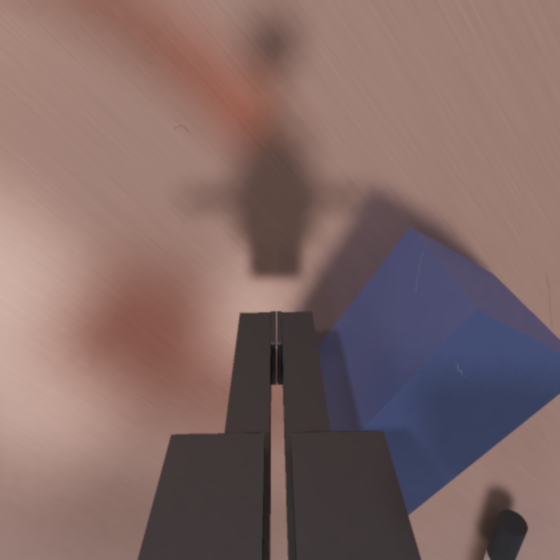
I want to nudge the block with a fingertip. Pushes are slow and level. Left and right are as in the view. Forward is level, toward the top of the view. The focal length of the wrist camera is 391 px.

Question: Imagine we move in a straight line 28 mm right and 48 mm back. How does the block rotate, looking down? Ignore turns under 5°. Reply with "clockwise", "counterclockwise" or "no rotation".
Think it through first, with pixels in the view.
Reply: The push goes from (276, 331) to (342, 420).
In the view, it goes mostly down.
The center of mass is at (398, 381). Projected to the push's height, it's at (397, 377).
The push's line passes left of the center of mass.
Pushing down, left of the center of mass, turns it counterclockwise.
Answer: counterclockwise
